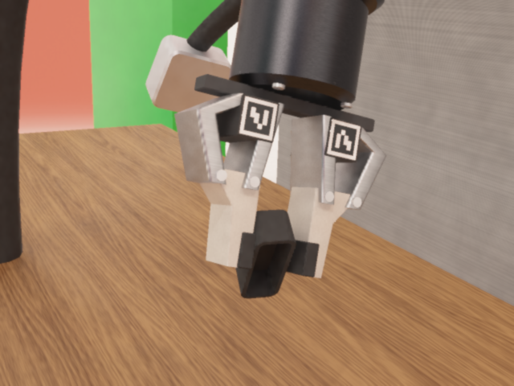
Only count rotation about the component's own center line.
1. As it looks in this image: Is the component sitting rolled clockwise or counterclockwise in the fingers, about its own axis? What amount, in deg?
18 deg counterclockwise
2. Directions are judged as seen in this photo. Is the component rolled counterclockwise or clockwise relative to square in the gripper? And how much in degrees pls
18 deg counterclockwise
